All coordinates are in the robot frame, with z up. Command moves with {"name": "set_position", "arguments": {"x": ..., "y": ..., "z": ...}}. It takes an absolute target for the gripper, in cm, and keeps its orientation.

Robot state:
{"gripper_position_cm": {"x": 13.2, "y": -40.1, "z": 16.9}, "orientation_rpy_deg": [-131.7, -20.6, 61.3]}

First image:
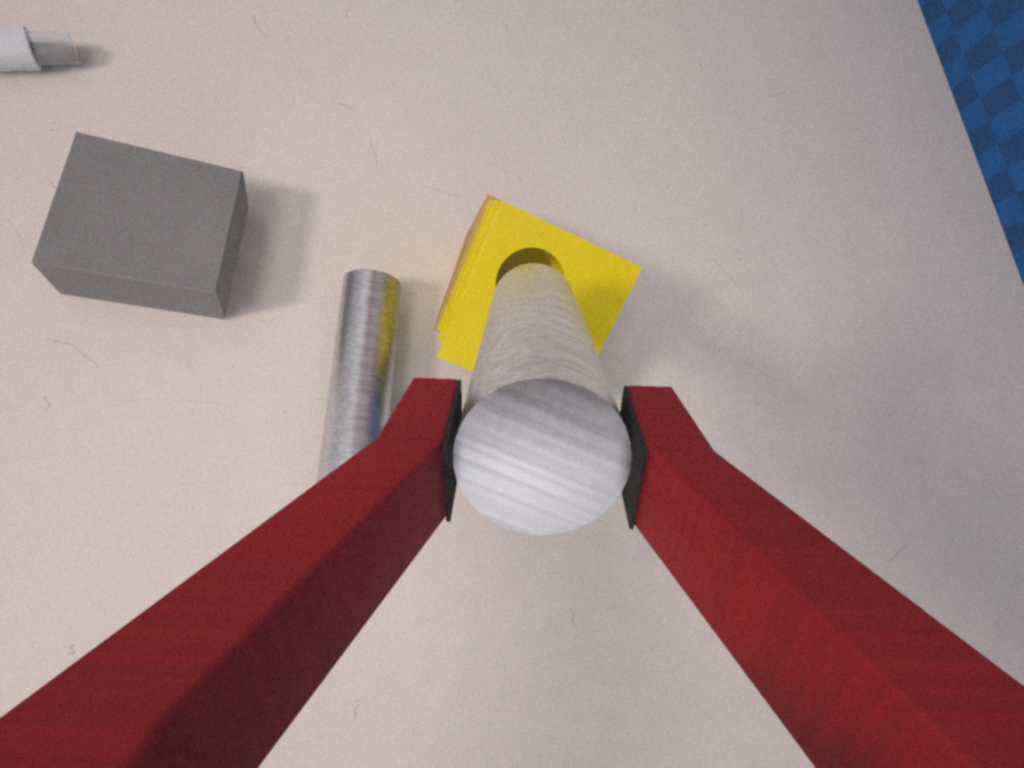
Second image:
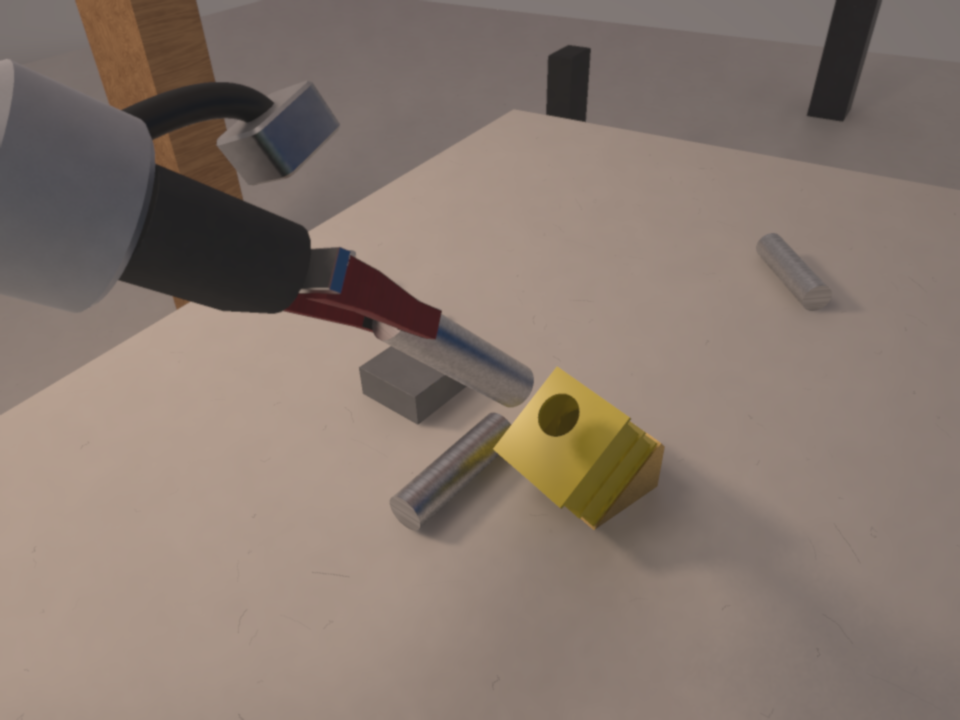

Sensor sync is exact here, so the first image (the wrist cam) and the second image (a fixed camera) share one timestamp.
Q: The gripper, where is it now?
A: {"x": 13.2, "y": -40.1, "z": 16.9}

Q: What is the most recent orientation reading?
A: [-131.7, -20.6, 61.3]
